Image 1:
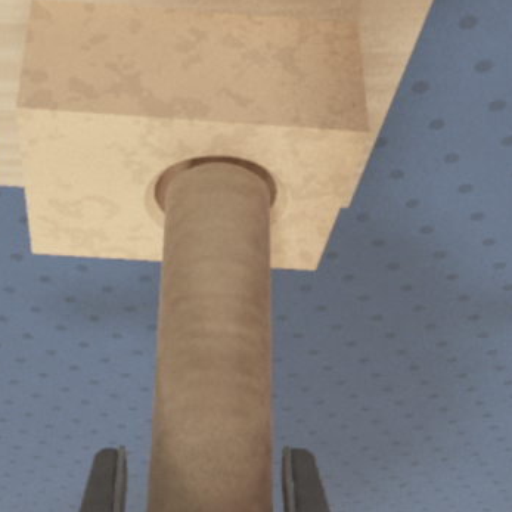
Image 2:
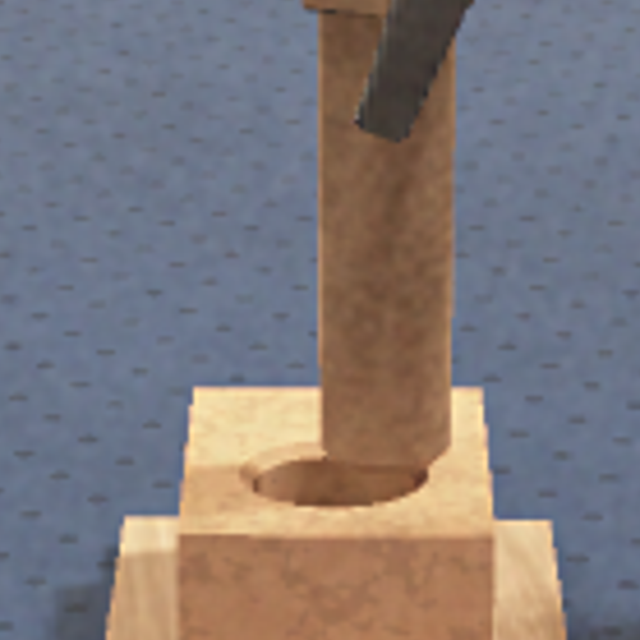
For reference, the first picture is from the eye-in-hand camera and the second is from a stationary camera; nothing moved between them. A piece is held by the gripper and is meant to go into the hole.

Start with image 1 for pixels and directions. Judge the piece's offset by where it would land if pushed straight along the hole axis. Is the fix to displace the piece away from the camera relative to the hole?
Yes

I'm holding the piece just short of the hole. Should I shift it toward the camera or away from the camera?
I should shift it away from the camera.

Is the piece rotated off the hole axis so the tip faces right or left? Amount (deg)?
Right, 1°

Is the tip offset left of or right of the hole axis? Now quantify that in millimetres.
0 mm

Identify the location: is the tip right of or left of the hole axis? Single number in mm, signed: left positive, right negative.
0
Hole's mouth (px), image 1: (215, 202)
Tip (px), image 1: (218, 187)
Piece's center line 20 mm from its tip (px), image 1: (214, 310)
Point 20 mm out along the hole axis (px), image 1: (215, 320)
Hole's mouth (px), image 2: (333, 473)
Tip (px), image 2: (384, 458)
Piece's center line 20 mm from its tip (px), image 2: (385, 285)
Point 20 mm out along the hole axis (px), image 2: (334, 302)
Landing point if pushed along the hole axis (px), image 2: (384, 472)
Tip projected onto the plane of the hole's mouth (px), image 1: (218, 178)
